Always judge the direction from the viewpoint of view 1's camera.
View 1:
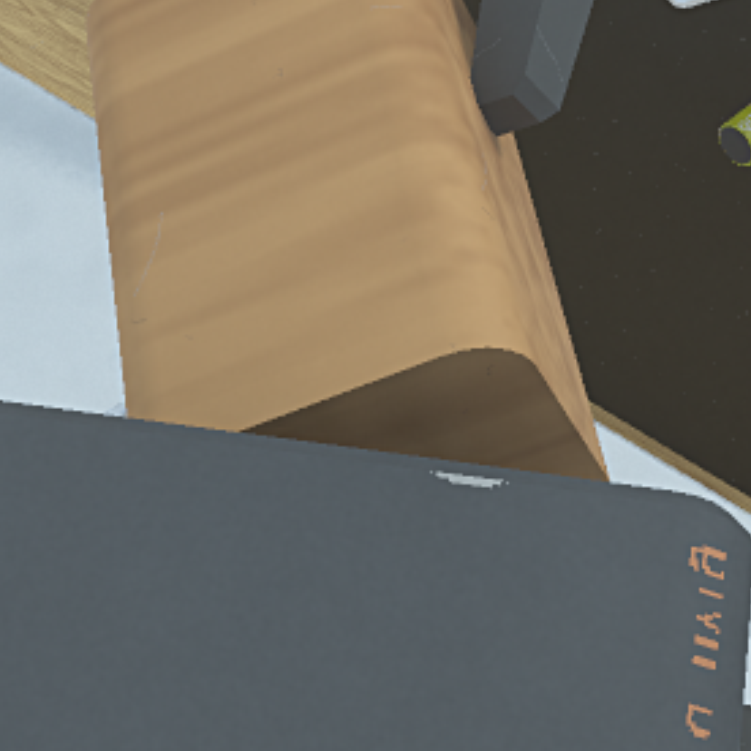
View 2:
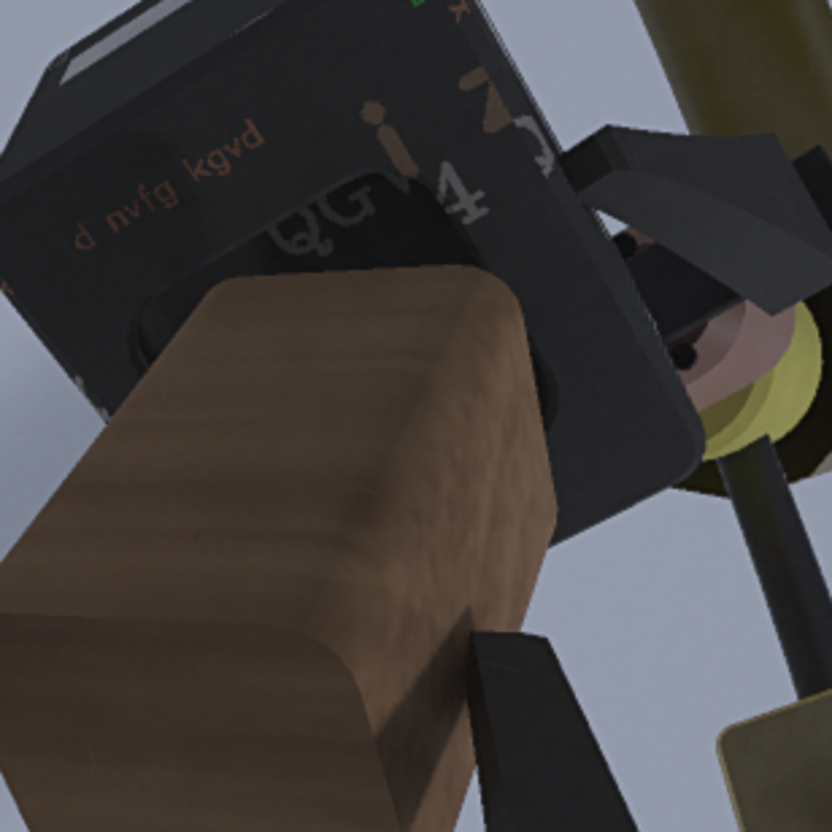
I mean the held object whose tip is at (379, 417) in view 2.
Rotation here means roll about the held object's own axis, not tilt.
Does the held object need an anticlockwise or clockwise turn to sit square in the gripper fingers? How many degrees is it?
18.4 deg anticlockwise
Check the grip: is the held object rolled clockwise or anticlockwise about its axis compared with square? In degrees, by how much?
18.4 deg clockwise
